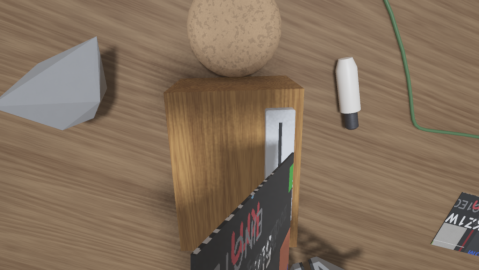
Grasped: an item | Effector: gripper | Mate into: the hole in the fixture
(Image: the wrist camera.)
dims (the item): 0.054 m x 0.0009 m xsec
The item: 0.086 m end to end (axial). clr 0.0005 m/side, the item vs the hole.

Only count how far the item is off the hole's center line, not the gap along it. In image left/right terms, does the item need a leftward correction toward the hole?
No

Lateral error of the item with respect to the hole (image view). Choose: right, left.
Left

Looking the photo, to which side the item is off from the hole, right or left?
Left

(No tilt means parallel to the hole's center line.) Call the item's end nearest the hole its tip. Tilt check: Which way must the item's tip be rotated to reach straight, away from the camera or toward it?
The tip must be rotated 18° toward the camera.

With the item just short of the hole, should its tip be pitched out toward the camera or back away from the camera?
Out toward the camera

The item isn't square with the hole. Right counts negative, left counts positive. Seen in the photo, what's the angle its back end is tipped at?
17°

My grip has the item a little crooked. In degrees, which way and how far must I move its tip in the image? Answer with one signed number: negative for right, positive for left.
17°

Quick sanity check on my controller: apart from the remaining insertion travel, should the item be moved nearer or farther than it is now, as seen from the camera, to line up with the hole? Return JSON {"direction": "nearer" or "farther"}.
{"direction": "nearer"}

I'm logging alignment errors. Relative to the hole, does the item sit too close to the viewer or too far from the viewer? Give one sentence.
It sits too far from the viewer.

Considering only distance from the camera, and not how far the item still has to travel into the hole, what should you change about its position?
Move it closer to the camera
